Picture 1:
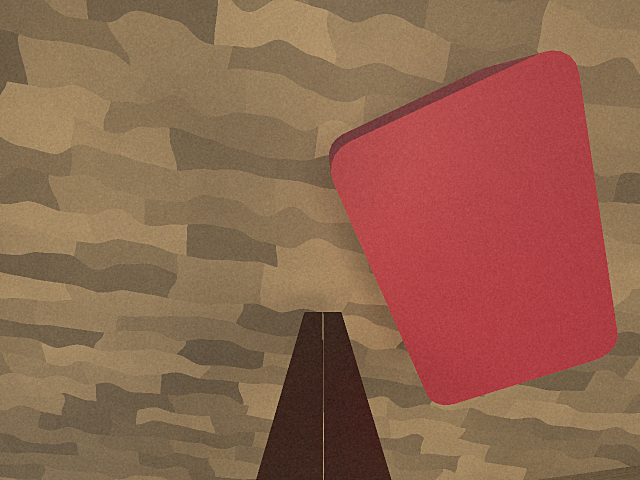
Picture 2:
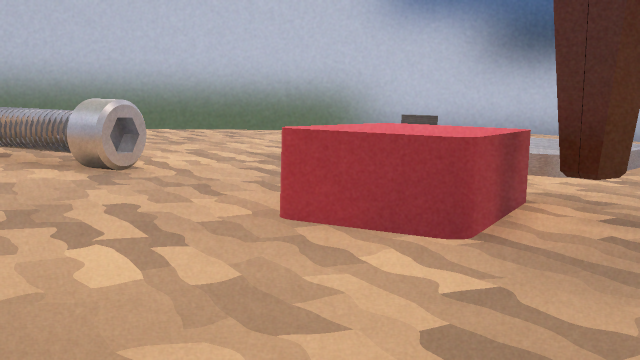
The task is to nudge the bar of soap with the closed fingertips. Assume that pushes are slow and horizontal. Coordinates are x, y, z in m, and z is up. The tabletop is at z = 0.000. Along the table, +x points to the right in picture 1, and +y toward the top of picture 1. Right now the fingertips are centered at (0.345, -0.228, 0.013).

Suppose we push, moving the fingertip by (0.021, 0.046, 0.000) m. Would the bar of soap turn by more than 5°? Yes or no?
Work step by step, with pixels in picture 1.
The push goes from (323, 330) to (398, 191).
In picture 1, it goes mostly up.
The center of mass is at (468, 246).
The push's line passes left of the center of mass.
Pushing up, left of the center of mass, turns it clockwise.
Answer: Yes
